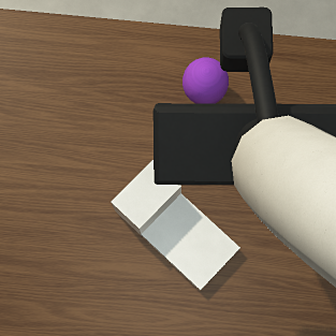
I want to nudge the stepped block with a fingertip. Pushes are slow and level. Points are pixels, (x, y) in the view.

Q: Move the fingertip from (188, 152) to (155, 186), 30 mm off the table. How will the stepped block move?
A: It slides, and turns counterclockwise by about 20° (seen from above).
